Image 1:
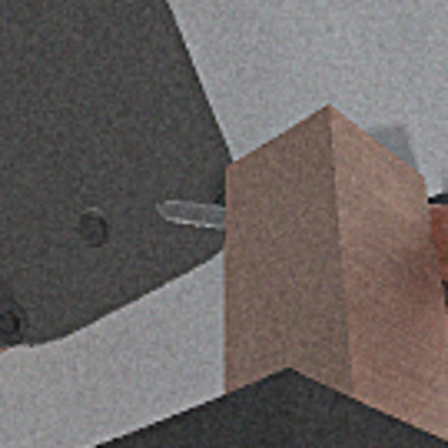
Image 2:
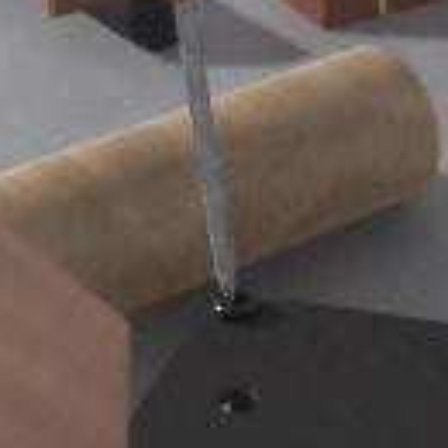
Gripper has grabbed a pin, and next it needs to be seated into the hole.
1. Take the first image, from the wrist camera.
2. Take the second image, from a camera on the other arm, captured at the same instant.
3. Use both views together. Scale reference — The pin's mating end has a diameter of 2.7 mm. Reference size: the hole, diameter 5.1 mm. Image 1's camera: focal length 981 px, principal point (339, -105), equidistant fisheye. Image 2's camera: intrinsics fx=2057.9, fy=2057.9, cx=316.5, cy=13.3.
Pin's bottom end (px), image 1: (156, 208)
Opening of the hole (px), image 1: (94, 227)
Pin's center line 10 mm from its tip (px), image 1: (194, 213)
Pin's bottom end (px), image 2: (231, 304)
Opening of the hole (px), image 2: (236, 400)
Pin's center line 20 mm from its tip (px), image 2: (207, 153)
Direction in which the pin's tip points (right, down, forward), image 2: [0.14, 0.97, 0.19]
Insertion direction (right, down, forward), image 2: [0.02, 0.91, 0.41]
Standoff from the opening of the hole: 15 mm
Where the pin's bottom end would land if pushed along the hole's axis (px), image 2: (235, 403)
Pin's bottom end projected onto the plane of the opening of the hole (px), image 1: (97, 224)
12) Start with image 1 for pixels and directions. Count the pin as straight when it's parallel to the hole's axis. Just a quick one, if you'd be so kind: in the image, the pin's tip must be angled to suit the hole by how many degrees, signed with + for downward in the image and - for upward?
+12°
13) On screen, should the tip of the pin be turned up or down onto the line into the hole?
down
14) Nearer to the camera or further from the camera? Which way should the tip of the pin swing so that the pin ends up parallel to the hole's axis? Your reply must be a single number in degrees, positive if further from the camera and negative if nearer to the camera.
-10
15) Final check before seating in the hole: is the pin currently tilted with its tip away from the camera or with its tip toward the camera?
It is tilted with its tip 10° away from the camera.
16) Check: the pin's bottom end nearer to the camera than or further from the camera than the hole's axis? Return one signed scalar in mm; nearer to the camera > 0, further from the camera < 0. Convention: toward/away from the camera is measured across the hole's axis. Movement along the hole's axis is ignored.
-1
